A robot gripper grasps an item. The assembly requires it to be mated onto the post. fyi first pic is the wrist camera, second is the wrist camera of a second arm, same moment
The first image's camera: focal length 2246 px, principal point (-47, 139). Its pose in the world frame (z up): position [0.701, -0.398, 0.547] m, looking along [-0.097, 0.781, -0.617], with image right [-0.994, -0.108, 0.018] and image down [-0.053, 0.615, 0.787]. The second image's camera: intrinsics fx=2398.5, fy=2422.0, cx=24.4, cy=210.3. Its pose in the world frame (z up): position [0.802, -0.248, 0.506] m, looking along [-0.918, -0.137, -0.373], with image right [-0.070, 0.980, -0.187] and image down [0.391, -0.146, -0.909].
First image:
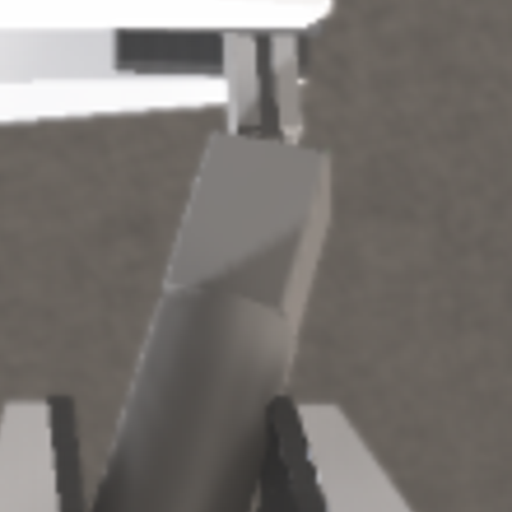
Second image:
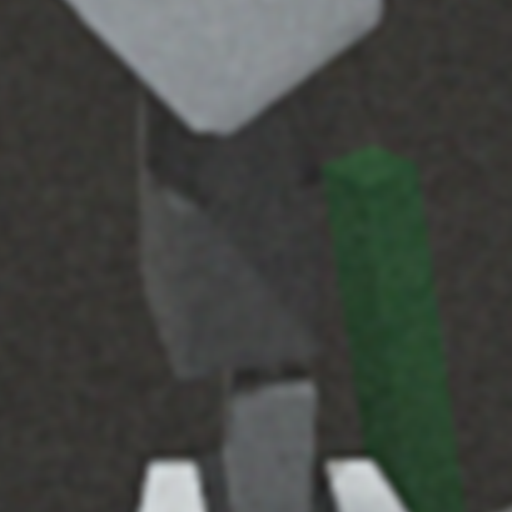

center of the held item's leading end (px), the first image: (272, 171)
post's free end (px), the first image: (265, 147)
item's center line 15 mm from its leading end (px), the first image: (224, 329)
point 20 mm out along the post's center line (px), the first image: (281, 373)
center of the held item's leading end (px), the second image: (230, 319)
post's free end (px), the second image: (271, 368)
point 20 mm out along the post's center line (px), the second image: (283, 84)
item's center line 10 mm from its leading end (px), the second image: (229, 205)
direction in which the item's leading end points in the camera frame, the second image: [0.06, 0.75, 0.66]
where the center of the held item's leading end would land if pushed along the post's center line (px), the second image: (228, 370)
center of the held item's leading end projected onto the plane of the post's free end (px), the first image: (269, 131)

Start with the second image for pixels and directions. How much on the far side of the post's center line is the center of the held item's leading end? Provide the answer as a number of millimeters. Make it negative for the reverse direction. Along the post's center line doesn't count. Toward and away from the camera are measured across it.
-0.5

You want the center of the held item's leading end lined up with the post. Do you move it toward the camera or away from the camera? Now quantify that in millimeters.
away, 0.5 mm

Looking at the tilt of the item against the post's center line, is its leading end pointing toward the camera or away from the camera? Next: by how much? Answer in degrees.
away, 19 deg

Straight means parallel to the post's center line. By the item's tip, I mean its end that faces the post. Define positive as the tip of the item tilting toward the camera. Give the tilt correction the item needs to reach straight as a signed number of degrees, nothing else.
19

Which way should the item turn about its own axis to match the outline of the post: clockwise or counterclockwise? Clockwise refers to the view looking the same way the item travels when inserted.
clockwise

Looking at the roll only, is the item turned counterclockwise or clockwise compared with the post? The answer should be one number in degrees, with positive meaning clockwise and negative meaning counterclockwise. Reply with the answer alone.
-10
